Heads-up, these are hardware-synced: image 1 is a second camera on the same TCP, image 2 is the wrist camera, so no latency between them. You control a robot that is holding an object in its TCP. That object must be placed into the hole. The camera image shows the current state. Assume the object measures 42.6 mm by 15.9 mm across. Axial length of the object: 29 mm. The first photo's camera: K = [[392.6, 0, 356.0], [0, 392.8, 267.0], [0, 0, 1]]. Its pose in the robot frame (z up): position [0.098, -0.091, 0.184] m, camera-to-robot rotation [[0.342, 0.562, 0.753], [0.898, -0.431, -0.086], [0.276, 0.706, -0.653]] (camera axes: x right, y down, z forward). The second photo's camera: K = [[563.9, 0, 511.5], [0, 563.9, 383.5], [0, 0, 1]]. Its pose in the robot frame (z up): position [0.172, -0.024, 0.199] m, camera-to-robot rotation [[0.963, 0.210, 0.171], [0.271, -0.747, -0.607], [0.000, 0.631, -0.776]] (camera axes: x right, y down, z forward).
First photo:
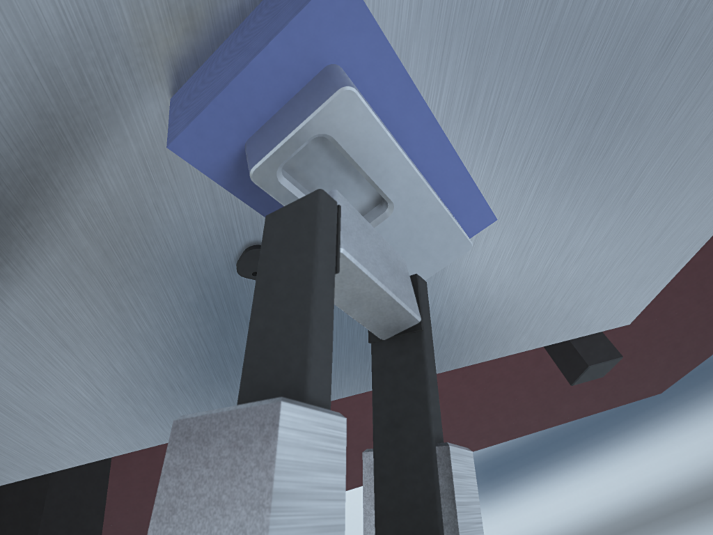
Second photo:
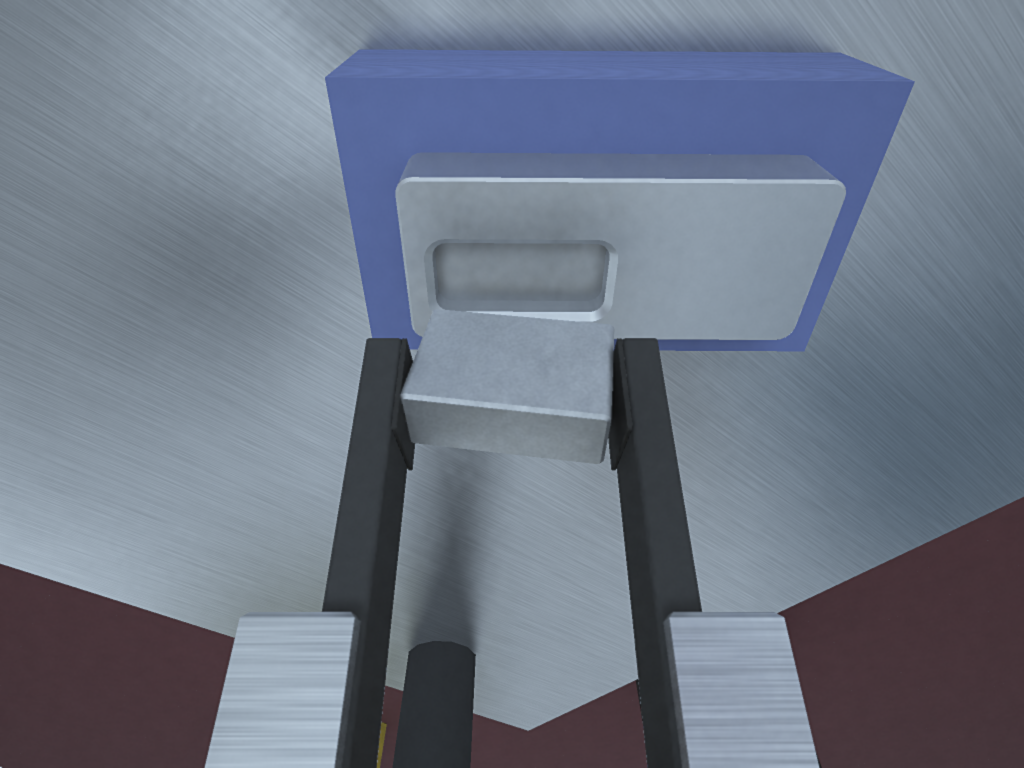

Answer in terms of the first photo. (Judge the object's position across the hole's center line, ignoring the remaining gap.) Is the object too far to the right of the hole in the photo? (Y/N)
N

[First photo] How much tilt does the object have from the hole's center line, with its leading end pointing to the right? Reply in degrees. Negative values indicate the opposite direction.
9

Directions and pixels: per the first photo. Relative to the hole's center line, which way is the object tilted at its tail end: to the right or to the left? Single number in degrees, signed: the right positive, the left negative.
-9

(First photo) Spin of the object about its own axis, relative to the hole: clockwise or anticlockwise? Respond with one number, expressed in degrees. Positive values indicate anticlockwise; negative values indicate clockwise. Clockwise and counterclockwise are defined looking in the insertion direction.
0

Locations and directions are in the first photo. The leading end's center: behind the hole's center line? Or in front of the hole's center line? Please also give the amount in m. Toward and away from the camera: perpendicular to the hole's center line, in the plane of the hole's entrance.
behind, 0.001 m

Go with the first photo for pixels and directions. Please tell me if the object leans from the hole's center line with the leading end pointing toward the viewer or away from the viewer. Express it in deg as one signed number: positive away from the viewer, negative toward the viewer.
6

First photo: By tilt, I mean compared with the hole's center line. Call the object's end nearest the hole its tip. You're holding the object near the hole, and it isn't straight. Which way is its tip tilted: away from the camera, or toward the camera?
away
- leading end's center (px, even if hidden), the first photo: (355, 239)
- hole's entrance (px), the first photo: (340, 193)
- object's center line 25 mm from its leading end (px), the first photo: (363, 292)
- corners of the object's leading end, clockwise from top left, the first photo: (300, 213), (334, 189), (404, 260), (372, 278)
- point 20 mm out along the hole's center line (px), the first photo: (354, 226)
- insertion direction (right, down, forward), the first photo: [-0.28, -0.71, 0.65]
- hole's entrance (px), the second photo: (520, 282)
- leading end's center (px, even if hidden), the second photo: (522, 340)
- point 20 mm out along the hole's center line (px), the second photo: (521, 322)
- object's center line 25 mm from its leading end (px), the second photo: (506, 418)
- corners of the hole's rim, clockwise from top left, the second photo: (430, 246), (612, 247), (603, 315), (436, 315)
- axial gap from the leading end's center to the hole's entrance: 0.026 m
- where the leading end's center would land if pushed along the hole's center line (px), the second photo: (520, 287)
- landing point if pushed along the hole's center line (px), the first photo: (337, 195)
